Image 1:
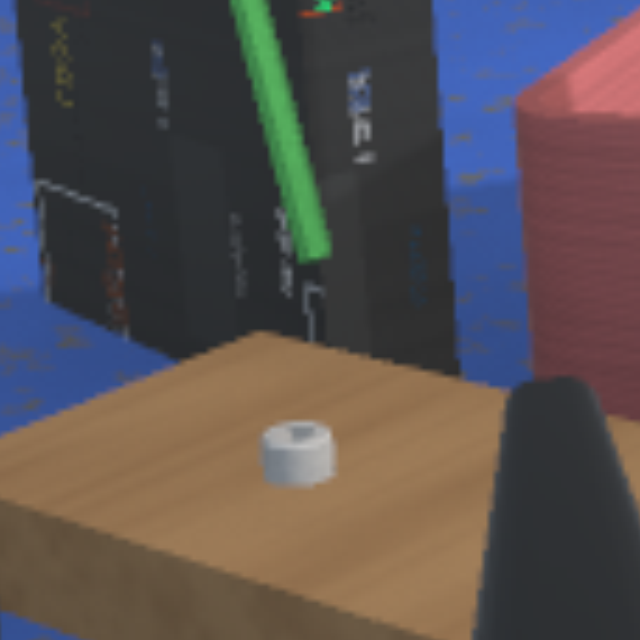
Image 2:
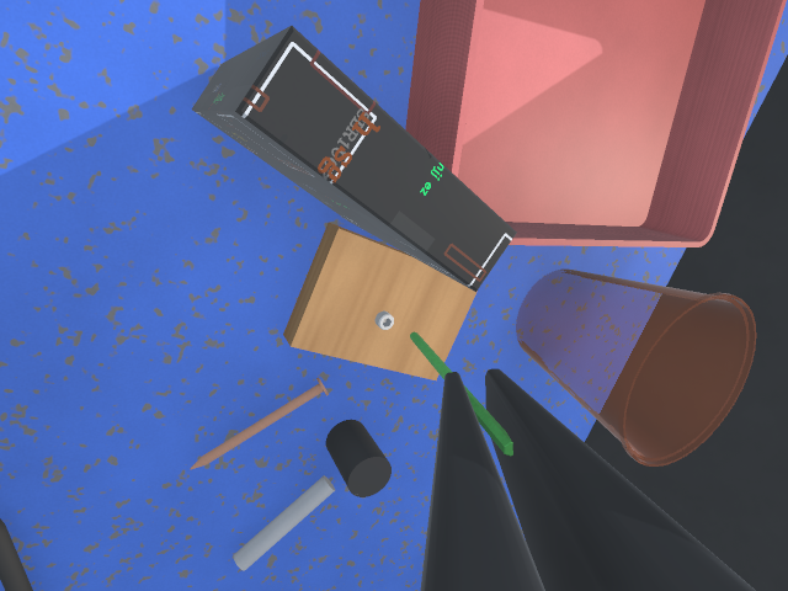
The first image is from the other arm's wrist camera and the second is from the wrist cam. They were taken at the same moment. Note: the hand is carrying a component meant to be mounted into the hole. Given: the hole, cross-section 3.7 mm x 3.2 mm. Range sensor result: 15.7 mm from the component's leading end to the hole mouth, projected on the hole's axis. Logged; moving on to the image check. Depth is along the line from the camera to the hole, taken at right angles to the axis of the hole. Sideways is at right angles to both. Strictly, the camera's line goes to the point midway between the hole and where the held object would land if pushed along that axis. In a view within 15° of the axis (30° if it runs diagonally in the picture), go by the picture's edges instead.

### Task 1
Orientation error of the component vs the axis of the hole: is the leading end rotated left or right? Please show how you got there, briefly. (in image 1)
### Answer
Leading end at [316, 258]
10 mm back along its center line: [287, 146]
If it were straight, that would be at [307, 147]
The difference has a component of 20.1 px left
At about 11.56 px/mm, that's 20.1 / 11.56 = 1.7 mm
Its tail end leans asin(1.7 / 10) = 10° that way, so its leading end points right
=> right

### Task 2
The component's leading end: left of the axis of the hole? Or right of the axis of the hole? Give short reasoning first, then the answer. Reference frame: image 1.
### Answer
Leading end at [316, 258], hole at [295, 432]
Gap along the axis ≈ 15.7 mm
Pushed straight in, it lands at [330, 430]
Its miss has a component of 34.9 px right
Scale that way ≈ 11.4 px/mm
Offset = 34.9 / 11.4 = 3.1 mm
=> right

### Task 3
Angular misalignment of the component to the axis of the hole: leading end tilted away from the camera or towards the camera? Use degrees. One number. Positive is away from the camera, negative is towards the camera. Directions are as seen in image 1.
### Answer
-14
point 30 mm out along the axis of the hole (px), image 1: [267, 101]
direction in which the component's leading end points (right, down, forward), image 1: [0.25, 0.97, -0.06]
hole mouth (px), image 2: [387, 322]
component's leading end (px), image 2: [413, 335]
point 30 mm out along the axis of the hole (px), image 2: [426, 357]
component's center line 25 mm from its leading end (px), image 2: [433, 358]
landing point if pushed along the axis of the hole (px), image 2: [394, 319]

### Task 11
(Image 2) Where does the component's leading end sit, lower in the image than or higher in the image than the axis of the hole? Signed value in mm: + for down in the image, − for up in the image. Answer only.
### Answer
-2.7
